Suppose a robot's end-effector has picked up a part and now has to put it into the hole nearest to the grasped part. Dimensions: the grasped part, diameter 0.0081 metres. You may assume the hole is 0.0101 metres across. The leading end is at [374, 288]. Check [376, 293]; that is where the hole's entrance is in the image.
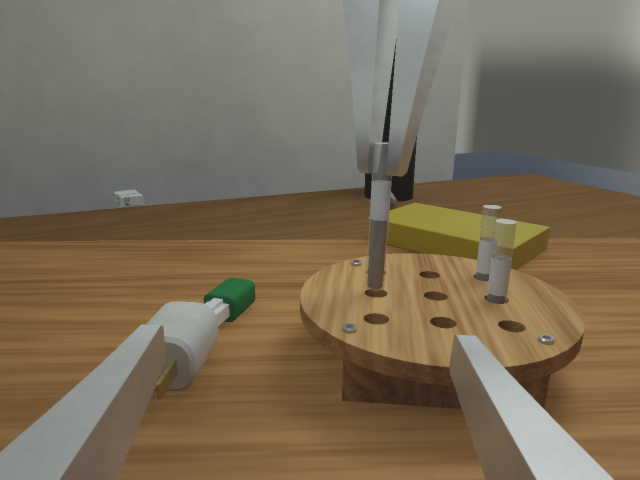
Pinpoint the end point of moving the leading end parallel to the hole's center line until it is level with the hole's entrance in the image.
[374, 292]
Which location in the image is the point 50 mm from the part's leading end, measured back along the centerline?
[382, 174]
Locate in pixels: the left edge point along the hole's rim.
[364, 292]
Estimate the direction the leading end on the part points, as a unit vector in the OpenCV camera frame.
[-0.03, 0.96, 0.26]
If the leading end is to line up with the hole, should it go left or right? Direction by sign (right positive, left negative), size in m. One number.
+0.0006
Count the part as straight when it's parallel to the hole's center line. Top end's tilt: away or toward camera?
away
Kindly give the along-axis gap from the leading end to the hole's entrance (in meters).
0.0021 m
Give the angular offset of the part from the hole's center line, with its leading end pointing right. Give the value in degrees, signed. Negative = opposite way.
-1
